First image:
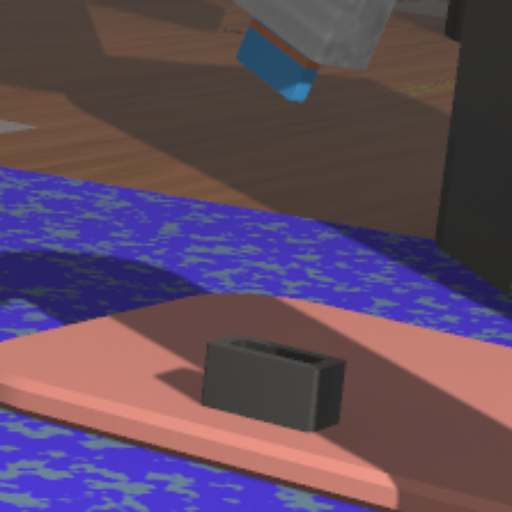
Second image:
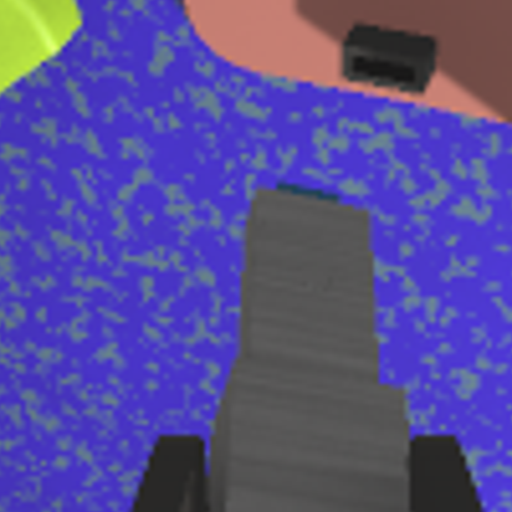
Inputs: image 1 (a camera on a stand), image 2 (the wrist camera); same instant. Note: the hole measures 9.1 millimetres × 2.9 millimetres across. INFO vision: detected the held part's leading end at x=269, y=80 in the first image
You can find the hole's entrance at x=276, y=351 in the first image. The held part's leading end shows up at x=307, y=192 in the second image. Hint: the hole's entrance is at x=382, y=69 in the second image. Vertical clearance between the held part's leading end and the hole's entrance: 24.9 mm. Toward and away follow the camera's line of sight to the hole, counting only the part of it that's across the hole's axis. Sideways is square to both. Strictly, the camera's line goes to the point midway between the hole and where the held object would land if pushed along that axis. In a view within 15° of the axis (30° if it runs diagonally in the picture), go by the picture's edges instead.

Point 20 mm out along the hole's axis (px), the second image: x=336, y=153

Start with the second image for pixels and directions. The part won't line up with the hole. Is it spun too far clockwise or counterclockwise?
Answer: It's spun 15.1° too far clockwise.

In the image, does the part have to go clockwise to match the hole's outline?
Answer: No.
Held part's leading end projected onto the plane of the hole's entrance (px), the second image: x=367, y=85

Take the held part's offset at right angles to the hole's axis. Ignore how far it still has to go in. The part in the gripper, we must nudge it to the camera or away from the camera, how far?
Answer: To the camera, 3.7 mm.
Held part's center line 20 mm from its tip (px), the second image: x=307, y=306
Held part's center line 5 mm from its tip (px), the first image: x=291, y=29

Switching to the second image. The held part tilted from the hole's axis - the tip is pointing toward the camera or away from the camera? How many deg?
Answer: 8.1 degrees away
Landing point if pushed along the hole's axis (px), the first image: x=240, y=351

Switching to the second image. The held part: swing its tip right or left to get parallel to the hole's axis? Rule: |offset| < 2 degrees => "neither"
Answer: Right

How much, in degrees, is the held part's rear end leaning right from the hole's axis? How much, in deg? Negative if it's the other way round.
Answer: 17.7
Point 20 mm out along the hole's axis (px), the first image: x=300, y=136

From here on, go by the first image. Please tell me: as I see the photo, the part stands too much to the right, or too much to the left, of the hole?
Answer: Too much to the left

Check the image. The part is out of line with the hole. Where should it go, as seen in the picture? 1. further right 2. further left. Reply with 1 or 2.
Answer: 1

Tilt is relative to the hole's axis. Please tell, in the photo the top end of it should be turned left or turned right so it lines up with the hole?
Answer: left

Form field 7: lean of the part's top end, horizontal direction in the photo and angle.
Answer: Right, 17.3°
